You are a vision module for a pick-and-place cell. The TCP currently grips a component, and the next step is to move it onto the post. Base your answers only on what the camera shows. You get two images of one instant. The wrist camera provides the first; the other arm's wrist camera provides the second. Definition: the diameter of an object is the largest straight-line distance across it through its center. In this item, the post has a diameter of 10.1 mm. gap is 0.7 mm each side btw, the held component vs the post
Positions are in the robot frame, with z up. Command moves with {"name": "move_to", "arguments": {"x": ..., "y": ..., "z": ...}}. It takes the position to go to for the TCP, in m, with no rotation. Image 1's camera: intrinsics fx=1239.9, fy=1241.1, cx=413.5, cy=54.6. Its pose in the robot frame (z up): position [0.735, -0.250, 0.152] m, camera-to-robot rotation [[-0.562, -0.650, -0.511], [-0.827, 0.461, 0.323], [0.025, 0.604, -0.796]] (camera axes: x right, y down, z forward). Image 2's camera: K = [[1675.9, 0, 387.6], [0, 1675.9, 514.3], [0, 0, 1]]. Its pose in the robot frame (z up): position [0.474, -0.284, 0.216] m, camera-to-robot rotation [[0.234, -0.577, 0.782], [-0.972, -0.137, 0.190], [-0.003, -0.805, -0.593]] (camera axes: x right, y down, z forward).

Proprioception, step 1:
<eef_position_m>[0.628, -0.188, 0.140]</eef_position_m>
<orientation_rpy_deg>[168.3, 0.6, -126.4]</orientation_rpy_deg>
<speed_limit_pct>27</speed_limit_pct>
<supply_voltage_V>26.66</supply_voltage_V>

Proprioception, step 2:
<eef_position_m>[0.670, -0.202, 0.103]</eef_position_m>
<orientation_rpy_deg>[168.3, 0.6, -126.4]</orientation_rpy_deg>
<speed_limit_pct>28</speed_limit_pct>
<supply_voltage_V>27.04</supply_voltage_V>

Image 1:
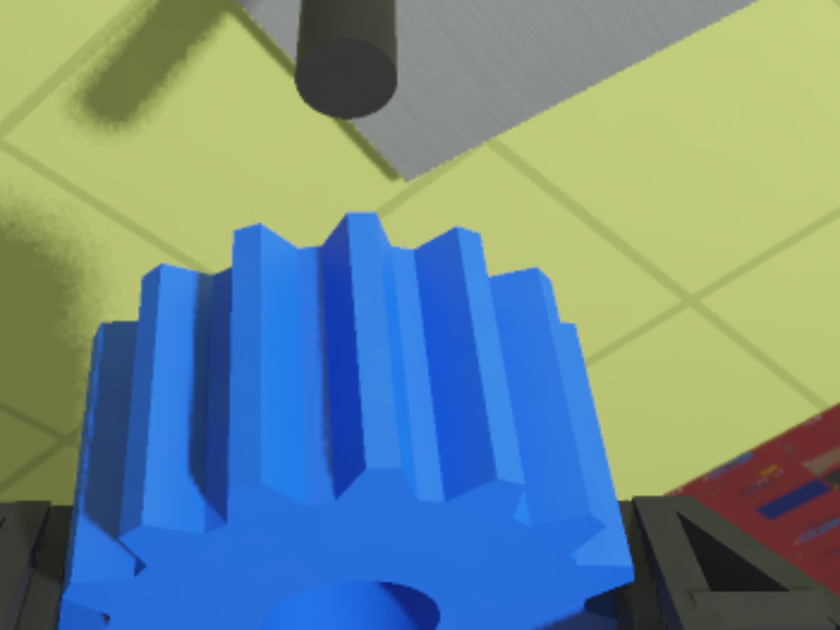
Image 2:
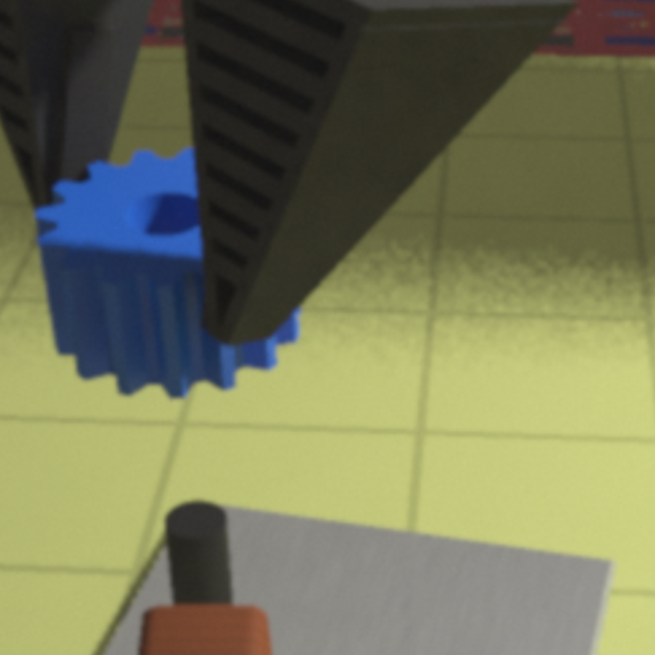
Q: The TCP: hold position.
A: {"name": "move_to", "arguments": {"x": 0.670, "y": -0.202, "z": 0.103}}
